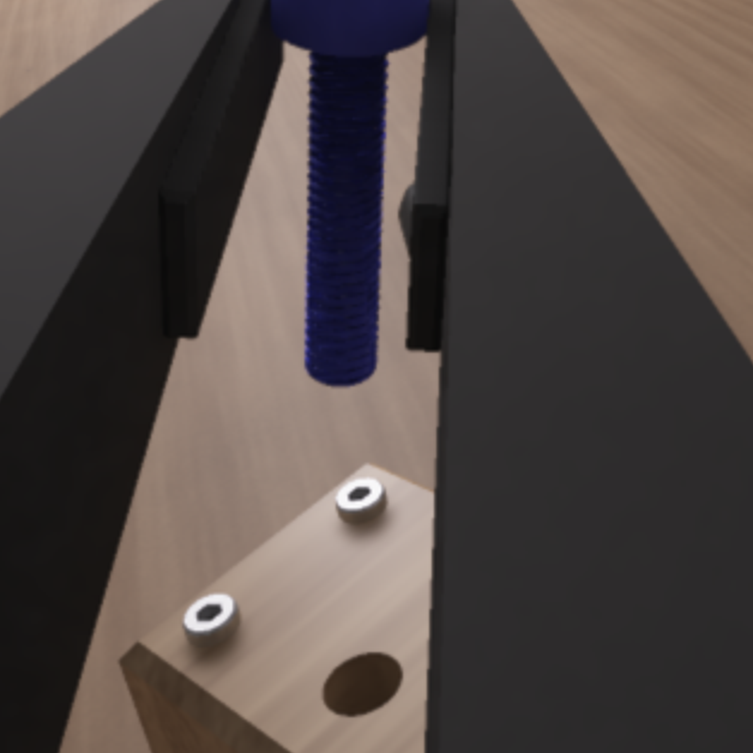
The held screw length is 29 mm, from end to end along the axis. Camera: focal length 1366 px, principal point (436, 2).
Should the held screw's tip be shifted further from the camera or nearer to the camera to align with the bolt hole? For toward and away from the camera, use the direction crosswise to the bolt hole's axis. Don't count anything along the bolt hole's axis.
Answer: nearer

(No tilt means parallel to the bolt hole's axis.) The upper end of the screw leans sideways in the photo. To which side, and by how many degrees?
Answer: Right, 14.0°

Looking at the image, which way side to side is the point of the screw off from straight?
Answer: Left

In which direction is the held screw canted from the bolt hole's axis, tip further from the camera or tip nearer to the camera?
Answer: further

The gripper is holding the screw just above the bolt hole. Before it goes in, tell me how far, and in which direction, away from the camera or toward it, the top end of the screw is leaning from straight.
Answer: 10.0 degrees, toward the camera

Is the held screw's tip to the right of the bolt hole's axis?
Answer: yes

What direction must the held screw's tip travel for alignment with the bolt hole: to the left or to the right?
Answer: left
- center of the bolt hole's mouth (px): (362, 683)
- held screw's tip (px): (340, 366)
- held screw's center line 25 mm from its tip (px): (349, 24)
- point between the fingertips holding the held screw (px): (357, 11)
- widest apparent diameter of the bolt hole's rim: 85 px
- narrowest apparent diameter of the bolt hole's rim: 58 px
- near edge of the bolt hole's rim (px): (370, 712)
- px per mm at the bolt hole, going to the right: 15.2
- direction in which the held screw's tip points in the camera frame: [-0.05, 0.93, 0.37]

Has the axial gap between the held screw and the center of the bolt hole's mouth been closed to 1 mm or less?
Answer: no
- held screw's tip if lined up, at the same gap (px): (284, 427)
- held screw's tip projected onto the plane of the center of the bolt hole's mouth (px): (411, 610)
